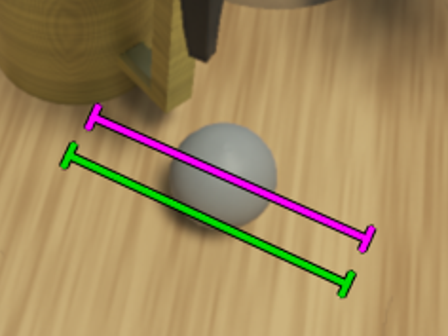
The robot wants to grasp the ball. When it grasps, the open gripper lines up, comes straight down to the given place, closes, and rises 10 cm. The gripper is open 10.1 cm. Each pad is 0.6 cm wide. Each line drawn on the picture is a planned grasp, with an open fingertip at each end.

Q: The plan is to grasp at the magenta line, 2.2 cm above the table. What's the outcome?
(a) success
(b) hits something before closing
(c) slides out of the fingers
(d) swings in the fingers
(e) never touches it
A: a
